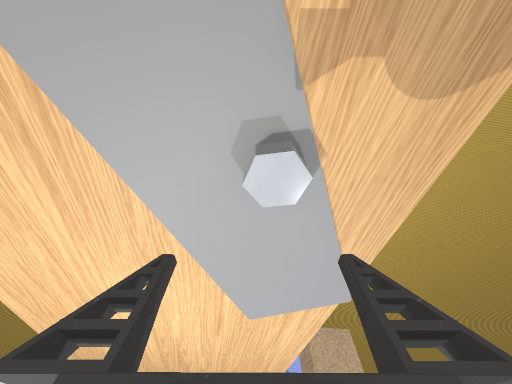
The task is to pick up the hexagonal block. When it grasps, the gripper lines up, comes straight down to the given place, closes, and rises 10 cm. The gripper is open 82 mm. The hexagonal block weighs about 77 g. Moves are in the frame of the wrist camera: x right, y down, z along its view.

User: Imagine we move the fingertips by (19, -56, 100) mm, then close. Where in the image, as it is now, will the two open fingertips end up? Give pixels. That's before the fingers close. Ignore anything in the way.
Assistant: (235, 169) and (315, 169)

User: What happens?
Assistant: It's held firmly, and lifts cleanly.

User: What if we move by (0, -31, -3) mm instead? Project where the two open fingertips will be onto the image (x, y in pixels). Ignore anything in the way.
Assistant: (173, 195) and (342, 195)

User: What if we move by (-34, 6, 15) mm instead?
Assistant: (128, 259) and (269, 259)

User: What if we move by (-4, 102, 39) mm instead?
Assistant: (193, 383) and (309, 383)

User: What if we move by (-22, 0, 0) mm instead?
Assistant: (132, 258) and (295, 258)

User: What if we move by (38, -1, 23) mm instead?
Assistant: (252, 244) and (383, 244)

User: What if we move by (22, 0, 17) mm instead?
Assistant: (224, 248) and (362, 248)

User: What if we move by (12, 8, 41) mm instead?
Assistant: (216, 249) and (330, 249)

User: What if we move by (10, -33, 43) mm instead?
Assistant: (213, 192) and (326, 192)
